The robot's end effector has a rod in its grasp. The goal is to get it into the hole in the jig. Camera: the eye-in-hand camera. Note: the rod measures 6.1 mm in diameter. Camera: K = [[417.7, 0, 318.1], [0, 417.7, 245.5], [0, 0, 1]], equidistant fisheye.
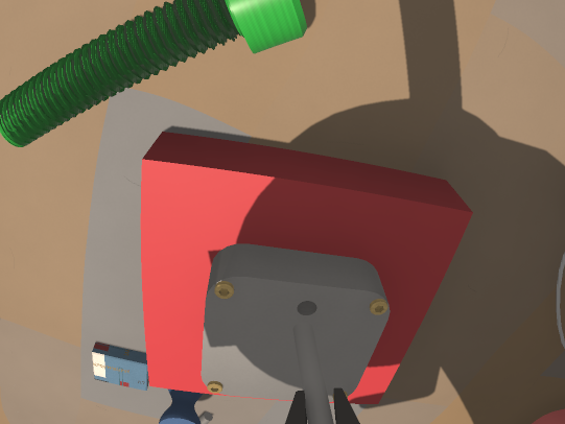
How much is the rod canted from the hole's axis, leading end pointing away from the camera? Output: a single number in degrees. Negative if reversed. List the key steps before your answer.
If it were straight, the rod would be seen about 45° from end-on
It's seen about 43° from end-on
Its tail end leans 45 - 43 = 2° nearer to the camera, so its leading end points further from the camera
Answer: 2
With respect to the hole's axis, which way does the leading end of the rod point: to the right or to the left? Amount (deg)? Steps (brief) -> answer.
Leading end at [303, 329]
30 mm back along its center line: [318, 410]
If it were straight, that would be at [312, 413]
The difference has a component of 6.4 px to the right
At about 4.06 px/mm, that's 6.4 / 4.06 = 1.6 mm
Its tail end leans asin(1.6 / 30) = 3° that way, so its leading end points to the left
Answer: left, 3°
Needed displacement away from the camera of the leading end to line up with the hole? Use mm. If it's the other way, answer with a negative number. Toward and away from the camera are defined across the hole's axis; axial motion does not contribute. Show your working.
Leading end at [303, 329], hole at [306, 308]
Gap along the axis ≈ 9.8 mm
Pushed straight in, it lands at [300, 307]
Its miss has a component of 1.3 px nearer to the camera
Scale that way ≈ 2.33 px/mm
Offset = 1.3 / 2.33 = 0.6 mm
Answer: 0.6
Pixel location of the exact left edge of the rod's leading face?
[292, 331]
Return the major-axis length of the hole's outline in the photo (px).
20 px
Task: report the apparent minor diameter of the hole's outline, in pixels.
15 px
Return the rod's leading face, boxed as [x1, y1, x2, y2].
[292, 321, 313, 336]
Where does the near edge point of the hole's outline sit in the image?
[306, 300]
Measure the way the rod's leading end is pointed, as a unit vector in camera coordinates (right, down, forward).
[-0.15, -0.52, 0.84]
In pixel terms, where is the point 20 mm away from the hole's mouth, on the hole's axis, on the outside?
[312, 355]
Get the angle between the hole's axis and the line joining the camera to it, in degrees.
42°
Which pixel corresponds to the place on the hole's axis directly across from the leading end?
[309, 330]
